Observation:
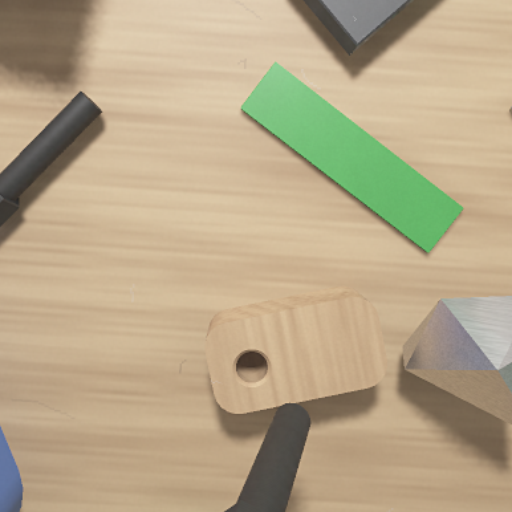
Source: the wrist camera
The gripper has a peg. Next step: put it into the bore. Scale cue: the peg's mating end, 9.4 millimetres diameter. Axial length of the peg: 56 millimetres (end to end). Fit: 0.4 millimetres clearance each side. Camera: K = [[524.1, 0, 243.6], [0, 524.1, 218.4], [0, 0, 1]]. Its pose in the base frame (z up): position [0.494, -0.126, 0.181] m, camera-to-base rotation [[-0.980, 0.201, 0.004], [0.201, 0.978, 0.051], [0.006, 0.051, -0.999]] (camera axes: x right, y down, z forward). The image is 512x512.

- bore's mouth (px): (251, 368)

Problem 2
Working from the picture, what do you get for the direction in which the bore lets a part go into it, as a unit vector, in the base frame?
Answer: [0.00, 0.00, -1.00]
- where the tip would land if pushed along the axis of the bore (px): (282, 377)

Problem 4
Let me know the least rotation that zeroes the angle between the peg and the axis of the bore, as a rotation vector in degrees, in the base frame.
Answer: [2, -17, 0]

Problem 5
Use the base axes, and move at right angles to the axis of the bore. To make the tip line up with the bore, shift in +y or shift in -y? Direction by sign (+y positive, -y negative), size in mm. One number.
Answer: -4.9
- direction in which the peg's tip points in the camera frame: [0.27, -0.14, 0.95]

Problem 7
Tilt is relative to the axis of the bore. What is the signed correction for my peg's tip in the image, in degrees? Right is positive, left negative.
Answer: -17°
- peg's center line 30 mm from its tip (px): (265, 495)

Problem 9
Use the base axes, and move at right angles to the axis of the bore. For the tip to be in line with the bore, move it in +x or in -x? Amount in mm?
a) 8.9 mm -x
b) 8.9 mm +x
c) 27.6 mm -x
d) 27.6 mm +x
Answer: b

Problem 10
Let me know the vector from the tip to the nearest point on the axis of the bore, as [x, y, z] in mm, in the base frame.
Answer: [8.9, -4.9, 0.0]
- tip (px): (292, 420)

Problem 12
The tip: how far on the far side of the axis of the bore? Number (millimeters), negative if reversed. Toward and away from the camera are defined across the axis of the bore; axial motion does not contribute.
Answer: 4.4

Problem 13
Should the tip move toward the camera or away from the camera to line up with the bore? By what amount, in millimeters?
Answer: toward, 4.4 mm

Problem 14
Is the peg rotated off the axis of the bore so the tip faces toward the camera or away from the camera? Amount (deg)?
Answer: toward, 3°

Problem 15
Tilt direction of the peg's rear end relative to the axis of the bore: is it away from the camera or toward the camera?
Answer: away
